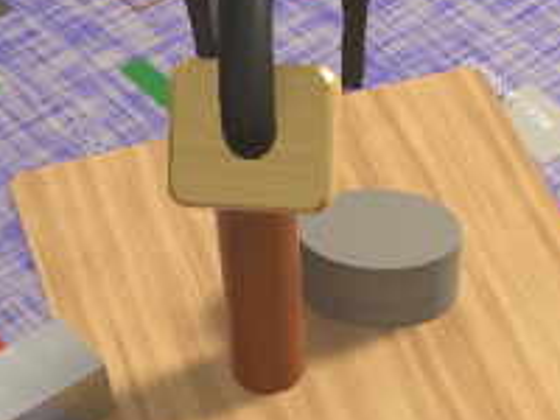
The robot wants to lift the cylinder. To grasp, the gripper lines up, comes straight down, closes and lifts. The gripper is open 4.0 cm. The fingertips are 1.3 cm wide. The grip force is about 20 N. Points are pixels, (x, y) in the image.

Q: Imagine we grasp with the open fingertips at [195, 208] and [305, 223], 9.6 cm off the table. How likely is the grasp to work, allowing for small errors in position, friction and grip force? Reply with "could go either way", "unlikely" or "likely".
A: could go either way
